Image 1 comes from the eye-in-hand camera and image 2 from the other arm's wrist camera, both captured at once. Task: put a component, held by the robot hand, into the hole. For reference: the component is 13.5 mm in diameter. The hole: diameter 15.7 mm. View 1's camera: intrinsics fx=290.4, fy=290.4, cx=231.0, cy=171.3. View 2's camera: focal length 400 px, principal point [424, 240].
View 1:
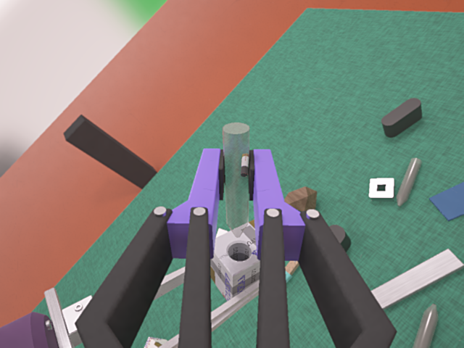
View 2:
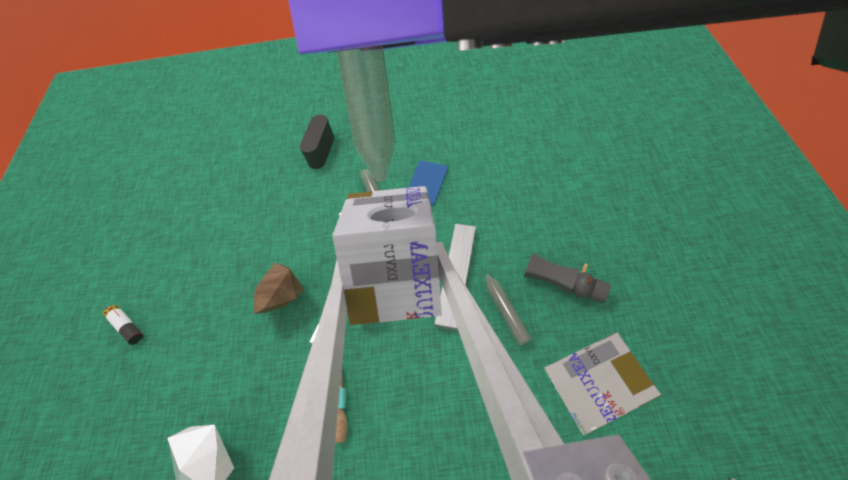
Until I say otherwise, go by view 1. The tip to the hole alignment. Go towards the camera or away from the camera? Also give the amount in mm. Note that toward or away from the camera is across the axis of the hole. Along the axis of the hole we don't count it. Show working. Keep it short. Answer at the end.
View 1: tip at [237, 235], hole at [239, 250]
View 2: tip at [381, 180], hole at [392, 212]
Let g be the gap along the axis, d the offset away from view 1's camera, and s the offset to the right in view 1
s ≈ -1.5 mm
In view 1 it looks 9.1 mm out along the axis: 0.65 g + 0.76 d = 9.1
In view 2 it looks 11.0 mm out along the axis: 0.94 g + 0.21 d + 0.26 s = 11.0
Solving: g = 11.7 mm, d = 2.0 mm
Answer: 2.0 mm towards

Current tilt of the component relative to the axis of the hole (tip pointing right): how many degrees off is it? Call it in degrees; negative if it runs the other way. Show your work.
Tip at [237, 235]
50 mm back along its center line: [236, 170]
If it were straight, that would be at [239, 170]
The difference has a component of 2.4 px left
At about 1.84 px/mm, that's 2.4 / 1.84 = 1.3 mm
Its tail end leans asin(1.3 / 50) = 1° that way, so its tip points right
Answer: 1

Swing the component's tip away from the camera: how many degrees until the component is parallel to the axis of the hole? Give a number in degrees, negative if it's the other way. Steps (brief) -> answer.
If it were straight, the component would be seen about 44° from end-on
It's seen about 44° from end-on
Its tail end leans 44 - 44 = 0°
Answer: 0

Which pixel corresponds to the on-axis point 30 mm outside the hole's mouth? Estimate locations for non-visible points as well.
[240, 216]

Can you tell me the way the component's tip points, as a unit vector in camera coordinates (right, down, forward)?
[0.02, 0.84, 0.55]

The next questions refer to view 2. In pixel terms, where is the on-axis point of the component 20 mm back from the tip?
[371, 119]

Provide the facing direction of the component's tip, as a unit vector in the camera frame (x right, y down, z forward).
[0.11, 0.90, 0.42]

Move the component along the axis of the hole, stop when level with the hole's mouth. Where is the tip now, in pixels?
[385, 212]

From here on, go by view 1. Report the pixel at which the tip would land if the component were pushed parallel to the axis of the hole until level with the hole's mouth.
[237, 248]

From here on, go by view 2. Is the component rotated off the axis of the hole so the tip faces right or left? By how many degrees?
2° right

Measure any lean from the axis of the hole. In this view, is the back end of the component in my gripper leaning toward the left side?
Yes

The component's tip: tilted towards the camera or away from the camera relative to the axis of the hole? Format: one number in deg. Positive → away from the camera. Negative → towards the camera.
1
